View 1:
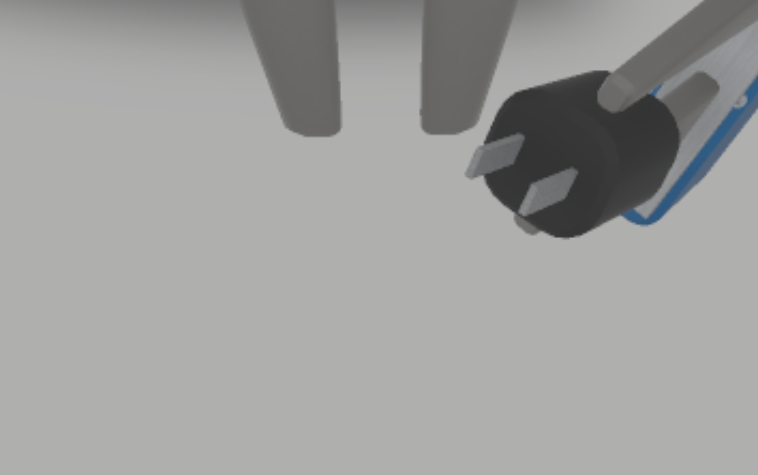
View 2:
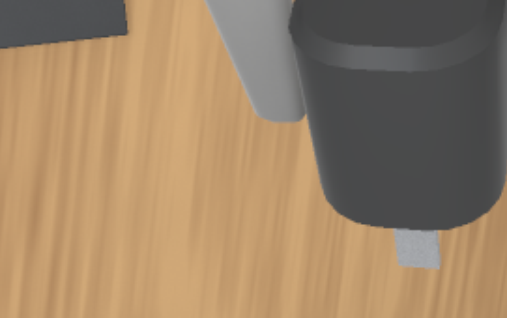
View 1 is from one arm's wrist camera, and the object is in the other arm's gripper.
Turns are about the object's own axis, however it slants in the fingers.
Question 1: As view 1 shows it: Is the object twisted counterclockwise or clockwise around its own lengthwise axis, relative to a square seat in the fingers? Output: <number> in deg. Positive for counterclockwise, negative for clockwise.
9
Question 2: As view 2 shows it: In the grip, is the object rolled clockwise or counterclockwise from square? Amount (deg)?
clockwise, 9°
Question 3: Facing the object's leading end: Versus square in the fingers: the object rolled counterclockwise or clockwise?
counterclockwise
